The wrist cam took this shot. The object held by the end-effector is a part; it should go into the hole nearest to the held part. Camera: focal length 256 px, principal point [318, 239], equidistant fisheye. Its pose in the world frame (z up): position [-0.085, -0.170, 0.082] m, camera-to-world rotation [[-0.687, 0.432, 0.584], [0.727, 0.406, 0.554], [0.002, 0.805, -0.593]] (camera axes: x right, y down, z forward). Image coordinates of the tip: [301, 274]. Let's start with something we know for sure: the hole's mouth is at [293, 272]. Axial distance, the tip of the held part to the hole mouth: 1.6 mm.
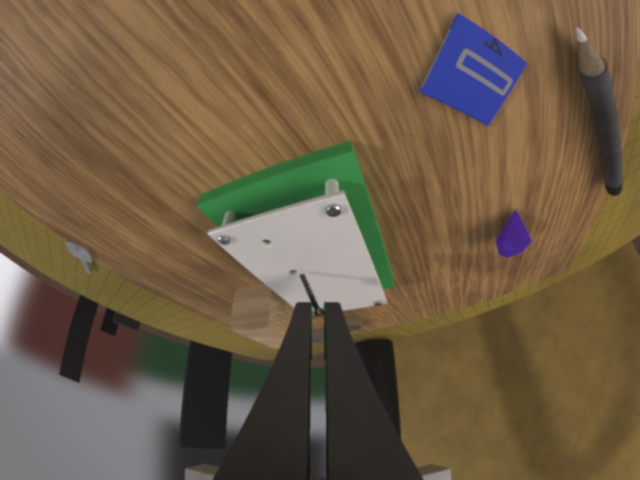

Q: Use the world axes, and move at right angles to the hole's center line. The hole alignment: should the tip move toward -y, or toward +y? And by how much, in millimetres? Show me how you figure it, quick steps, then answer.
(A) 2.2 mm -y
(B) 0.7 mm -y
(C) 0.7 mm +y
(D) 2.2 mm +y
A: Move to the right ≈ -4.1 mm, along [-0.62, 0.78, 0.00]
Move further from the camera ≈ 1.6 mm, along [0.78, 0.62, 0.00]
y: -4.1 × 0.78 + 1.6 × 0.62 = -2.2 mm
=> A

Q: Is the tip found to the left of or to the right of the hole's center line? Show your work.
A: Tip at [301, 274], hole at [293, 272]
Gap along the axis ≈ 1.6 mm
Pushed straight in, it lands at [302, 271]
Its miss has a component of 8.3 px to the right
Scale that way ≈ 2.03 px/mm
Offset = 8.3 / 2.03 = 4.1 mm
=> Right

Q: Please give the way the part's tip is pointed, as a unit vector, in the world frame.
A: [0.17, -0.38, -0.91]

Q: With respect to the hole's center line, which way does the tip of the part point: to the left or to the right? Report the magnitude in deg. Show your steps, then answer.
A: Tip at [301, 274]
20 mm back along its center line: [318, 311]
If it were straight, that would be at [300, 313]
The difference has a component of 17.8 px to the right
At about 2.2 px/mm, that's 17.8 / 2.2 = 8.1 mm
Its tail end leans asin(8.1 / 20) = 24° that way, so its tip points to the left
=> 24 degrees left

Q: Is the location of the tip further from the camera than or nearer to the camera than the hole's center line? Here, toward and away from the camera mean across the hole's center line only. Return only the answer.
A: Nearer

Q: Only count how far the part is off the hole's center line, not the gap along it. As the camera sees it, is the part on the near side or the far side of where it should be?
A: the near side

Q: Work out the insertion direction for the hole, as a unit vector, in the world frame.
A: [0.00, 0.00, -1.00]

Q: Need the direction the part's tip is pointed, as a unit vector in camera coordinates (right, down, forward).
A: [-0.40, -0.81, 0.43]

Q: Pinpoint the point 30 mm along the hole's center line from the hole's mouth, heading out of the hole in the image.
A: [290, 331]
